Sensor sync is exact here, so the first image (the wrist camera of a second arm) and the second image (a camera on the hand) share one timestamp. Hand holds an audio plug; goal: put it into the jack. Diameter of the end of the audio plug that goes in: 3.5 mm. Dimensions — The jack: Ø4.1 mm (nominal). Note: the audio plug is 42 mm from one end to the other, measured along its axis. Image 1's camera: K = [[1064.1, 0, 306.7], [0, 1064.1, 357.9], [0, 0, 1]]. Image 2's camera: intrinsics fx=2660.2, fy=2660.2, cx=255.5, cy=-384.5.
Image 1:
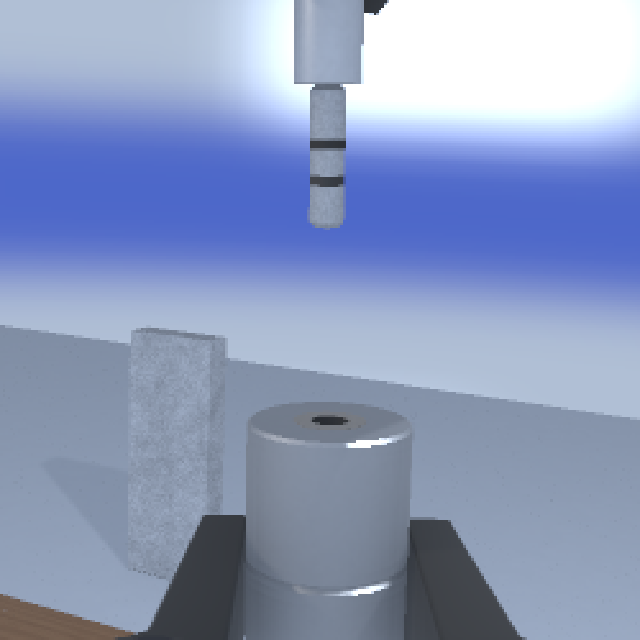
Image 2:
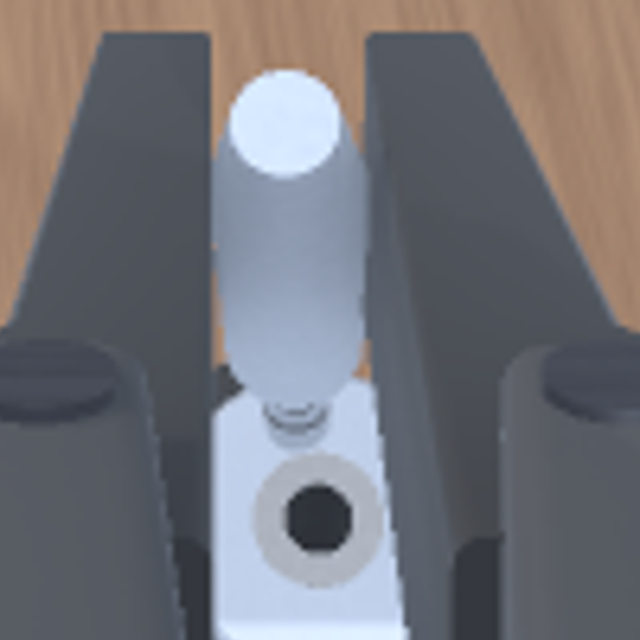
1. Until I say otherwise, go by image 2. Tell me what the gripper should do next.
Swing the audio plug's tail end 2.0° right, pivoting on its tip. Shift the audio plug 1.8 mm right. Then slide it straight in.
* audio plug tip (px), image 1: [326, 227]
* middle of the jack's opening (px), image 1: [330, 420]
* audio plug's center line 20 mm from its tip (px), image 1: [329, 20]
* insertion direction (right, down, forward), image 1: [-0.02, 0.98, 0.20]
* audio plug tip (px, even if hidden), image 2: [297, 420]
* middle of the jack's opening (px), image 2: [318, 519]
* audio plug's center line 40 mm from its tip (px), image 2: [285, 139]
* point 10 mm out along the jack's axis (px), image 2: [324, 473]
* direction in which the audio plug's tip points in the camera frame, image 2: [0.02, 0.53, 0.85]
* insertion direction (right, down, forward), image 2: [-0.01, 0.54, 0.84]
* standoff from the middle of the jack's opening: 20.6 mm
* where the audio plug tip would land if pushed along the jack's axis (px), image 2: [288, 520]
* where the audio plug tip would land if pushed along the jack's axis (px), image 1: [320, 424]
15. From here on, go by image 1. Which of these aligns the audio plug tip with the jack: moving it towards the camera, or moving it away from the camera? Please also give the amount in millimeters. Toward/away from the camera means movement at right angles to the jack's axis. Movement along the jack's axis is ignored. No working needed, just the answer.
away, 1.5 mm
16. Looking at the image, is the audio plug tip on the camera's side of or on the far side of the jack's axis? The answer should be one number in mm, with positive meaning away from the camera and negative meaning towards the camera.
-1.5
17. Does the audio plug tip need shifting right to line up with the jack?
yes
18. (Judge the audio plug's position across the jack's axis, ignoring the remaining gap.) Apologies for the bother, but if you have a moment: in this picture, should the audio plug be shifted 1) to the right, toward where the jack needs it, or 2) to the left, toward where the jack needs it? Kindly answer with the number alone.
1
